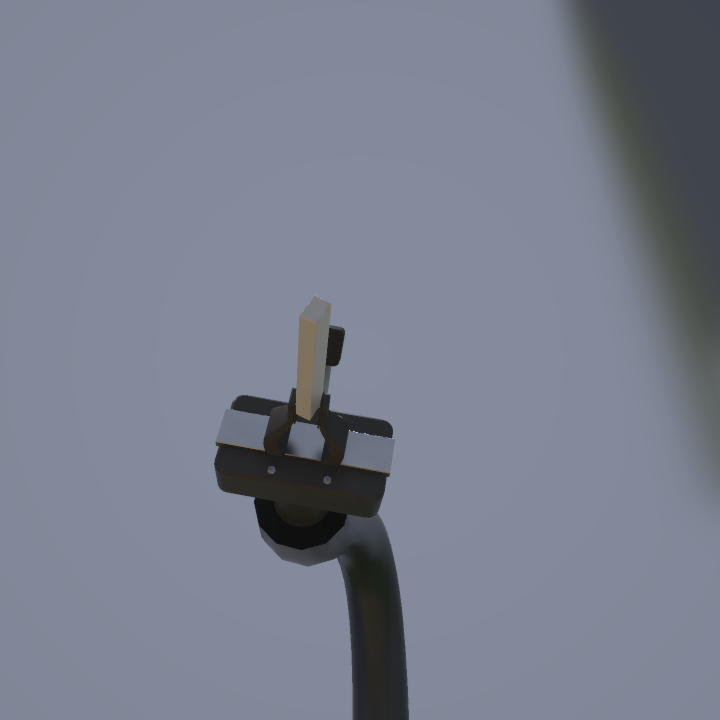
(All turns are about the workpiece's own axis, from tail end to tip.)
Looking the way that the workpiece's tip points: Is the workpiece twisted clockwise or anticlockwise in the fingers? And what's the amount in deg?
anticlockwise, 19 deg
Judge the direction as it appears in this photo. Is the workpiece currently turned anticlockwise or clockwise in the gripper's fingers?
clockwise
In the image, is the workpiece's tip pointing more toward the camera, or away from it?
toward
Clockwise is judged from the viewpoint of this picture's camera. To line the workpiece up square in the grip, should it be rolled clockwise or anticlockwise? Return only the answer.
anticlockwise
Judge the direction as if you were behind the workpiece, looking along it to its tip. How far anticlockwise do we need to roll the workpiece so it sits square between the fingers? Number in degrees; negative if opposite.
-19
